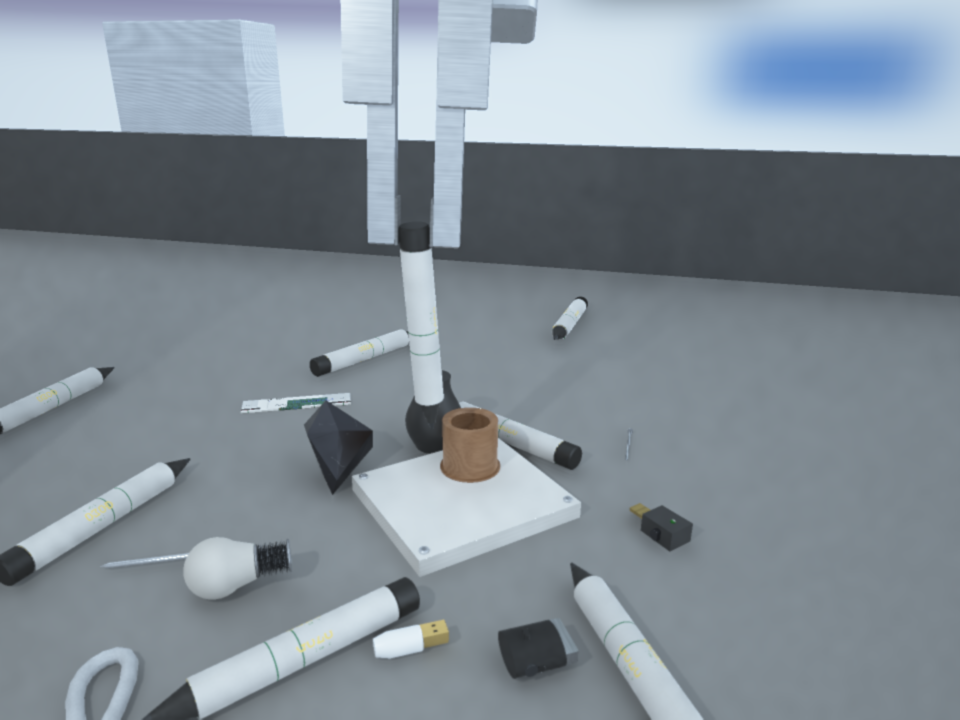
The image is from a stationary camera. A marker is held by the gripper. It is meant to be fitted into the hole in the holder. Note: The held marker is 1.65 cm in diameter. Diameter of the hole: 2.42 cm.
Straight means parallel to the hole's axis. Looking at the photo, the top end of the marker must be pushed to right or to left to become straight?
right
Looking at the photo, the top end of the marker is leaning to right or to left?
left
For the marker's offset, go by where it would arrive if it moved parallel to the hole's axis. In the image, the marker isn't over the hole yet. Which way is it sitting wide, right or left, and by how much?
Left, 23.2 mm
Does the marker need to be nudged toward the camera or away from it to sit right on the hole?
Away from it
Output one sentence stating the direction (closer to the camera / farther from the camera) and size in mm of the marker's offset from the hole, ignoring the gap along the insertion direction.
The marker is 13.7 mm closer to the camera.
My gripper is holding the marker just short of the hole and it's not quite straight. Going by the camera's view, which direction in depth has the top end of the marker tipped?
Toward the camera
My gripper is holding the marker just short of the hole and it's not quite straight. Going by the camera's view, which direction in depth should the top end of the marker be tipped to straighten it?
Away from the camera
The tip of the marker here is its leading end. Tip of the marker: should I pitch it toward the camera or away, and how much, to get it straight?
Toward, 4°
